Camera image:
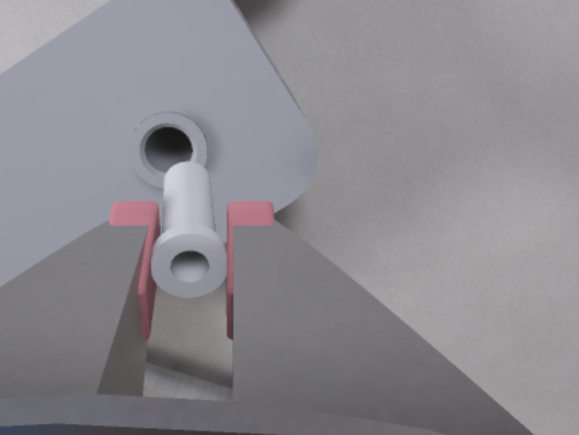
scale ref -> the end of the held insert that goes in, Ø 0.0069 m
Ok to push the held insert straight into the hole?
Not yet. Tilt the held insert's rear end 8° left and 10° towards the camera, pivoting on its tip. Shift the held insert 0.4 cm left. Then guide it straight in.
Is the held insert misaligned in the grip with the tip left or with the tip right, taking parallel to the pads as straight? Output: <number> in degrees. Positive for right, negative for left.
-4
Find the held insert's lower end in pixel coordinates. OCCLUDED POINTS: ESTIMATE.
[187, 182]
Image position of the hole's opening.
[168, 151]
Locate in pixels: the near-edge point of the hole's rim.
[174, 128]
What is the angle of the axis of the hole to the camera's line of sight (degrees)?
16°
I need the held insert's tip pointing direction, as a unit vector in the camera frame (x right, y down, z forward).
[-0.08, -0.42, 0.90]
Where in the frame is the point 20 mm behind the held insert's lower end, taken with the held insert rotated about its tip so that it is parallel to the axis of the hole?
[176, 233]
